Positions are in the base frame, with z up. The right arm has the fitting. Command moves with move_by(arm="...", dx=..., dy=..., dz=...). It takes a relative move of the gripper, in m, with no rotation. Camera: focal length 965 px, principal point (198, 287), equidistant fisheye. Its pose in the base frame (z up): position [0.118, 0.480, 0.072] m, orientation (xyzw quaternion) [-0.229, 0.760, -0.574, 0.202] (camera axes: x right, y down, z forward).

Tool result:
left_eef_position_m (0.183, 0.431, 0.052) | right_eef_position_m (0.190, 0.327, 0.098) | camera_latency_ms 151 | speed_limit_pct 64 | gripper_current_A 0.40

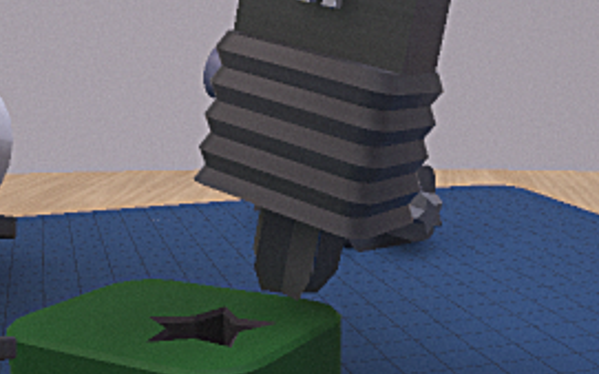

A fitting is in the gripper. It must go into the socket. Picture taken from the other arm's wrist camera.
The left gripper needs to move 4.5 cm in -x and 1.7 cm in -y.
move_by(arm="left", dx=-0.045, dy=-0.017, dz=0.000)
